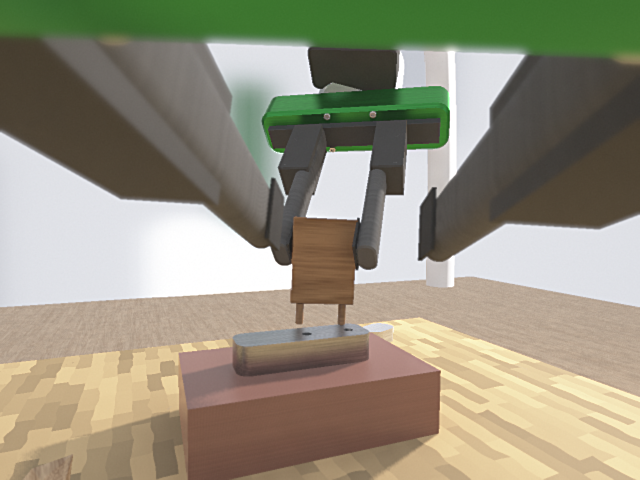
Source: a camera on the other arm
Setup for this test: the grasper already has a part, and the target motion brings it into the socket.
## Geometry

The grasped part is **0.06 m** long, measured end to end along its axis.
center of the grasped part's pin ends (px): (320, 324)
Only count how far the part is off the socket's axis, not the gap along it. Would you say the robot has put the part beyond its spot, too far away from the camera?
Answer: Yes
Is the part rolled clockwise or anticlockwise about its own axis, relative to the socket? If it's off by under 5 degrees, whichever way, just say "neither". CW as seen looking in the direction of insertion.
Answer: clockwise
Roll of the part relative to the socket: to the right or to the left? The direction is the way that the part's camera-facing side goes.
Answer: left
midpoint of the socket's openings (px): (328, 331)
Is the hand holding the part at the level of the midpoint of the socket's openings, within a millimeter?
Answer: yes
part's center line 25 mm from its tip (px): (322, 280)
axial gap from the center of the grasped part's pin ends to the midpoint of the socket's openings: 0.7 mm
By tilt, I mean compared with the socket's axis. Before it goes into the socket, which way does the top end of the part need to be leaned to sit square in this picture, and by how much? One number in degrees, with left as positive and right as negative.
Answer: 2°
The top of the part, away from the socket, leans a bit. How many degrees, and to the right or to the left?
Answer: 2° to the right
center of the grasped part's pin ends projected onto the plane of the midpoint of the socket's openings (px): (320, 325)
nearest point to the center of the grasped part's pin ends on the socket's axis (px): (328, 330)
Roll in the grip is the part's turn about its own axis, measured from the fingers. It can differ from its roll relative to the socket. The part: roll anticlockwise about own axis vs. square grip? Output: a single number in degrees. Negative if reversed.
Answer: 21
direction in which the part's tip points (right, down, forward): [-0.05, 1.00, 0.04]
